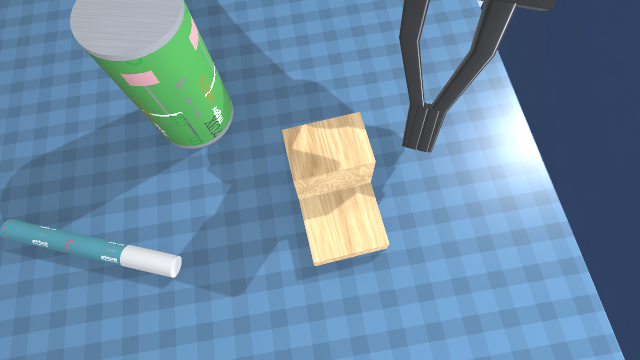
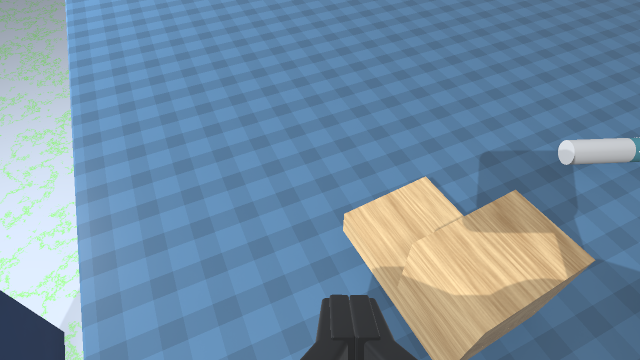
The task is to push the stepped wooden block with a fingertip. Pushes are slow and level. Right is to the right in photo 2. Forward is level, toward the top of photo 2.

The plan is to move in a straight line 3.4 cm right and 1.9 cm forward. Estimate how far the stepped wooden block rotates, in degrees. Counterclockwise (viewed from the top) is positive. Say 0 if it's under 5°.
0
